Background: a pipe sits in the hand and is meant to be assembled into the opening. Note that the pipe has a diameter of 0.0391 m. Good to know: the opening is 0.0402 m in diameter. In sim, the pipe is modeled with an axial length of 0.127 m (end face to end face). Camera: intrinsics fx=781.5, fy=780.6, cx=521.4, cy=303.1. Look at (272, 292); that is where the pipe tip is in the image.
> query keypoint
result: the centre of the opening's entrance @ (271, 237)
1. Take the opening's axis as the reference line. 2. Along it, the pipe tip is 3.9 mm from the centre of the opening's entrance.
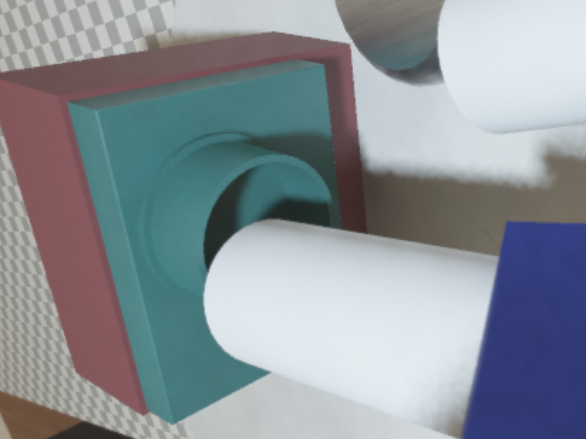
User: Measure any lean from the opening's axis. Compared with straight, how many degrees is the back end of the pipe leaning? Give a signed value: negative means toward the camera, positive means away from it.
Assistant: -6°
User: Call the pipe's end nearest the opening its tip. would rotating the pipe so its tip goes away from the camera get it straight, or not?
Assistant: no
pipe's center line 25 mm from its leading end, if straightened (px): (336, 320)
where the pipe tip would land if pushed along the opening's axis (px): (263, 288)
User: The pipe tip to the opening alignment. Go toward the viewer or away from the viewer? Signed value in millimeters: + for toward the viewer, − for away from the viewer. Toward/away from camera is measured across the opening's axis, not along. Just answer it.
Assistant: 4.3
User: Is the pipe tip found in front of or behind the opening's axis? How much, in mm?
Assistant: 4.3 mm behind
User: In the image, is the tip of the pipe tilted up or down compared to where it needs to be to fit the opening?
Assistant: down
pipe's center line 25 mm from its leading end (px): (333, 308)
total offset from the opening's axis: 14.2 mm
